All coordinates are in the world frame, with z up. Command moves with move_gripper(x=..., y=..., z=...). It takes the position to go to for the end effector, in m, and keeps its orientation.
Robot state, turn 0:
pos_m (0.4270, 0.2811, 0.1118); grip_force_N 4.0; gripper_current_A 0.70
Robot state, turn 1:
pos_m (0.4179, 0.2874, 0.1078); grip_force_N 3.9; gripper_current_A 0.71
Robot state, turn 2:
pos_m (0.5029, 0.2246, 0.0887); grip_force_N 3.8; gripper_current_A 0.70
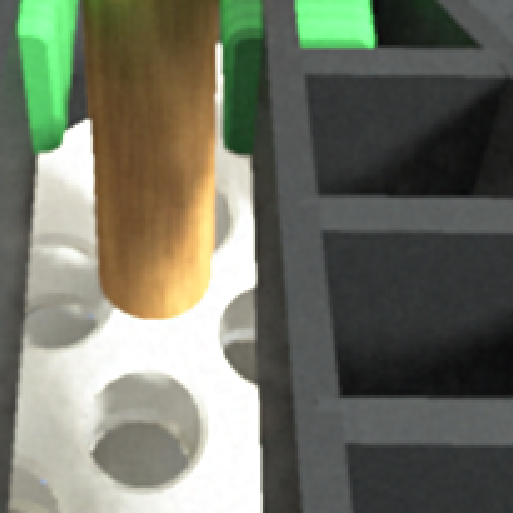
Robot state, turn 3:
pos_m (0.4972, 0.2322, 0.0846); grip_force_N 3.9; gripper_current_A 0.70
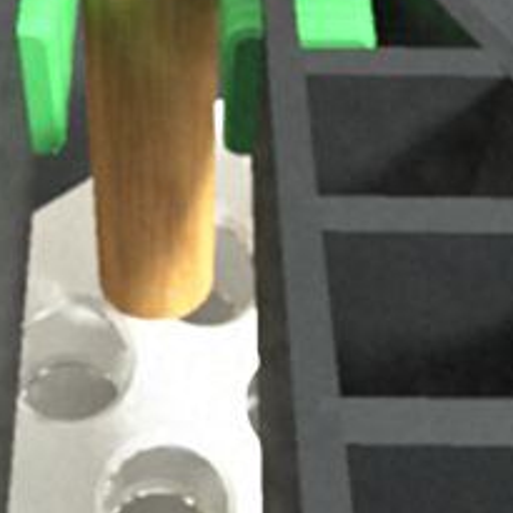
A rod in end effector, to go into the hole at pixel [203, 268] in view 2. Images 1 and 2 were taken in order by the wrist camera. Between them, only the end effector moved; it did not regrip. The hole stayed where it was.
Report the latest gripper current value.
0.70 A

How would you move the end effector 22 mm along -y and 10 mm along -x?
move_gripper(x=0.4872, y=0.2102, z=0.0846)
